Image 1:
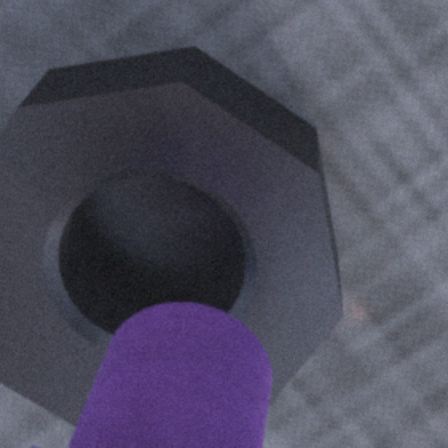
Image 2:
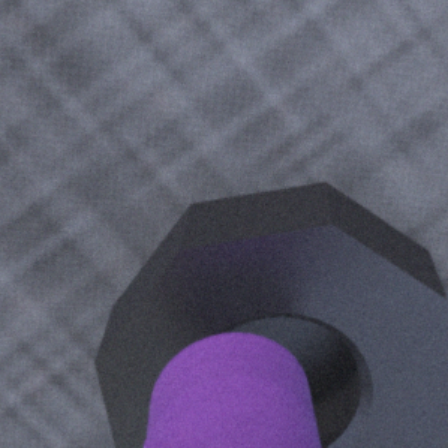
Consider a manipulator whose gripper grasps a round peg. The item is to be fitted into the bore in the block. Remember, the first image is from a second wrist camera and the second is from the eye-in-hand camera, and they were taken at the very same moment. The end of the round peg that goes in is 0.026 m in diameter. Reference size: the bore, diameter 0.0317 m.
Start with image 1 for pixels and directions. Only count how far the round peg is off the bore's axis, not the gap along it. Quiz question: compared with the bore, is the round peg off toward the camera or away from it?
Away from it

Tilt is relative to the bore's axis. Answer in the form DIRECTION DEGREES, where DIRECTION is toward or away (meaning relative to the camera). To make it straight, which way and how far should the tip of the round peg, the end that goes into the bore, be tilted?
away 5

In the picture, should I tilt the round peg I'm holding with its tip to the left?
Yes

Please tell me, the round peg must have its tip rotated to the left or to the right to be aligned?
To the left.

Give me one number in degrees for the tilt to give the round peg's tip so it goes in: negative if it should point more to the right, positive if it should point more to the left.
+3°

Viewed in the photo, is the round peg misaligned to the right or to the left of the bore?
Right
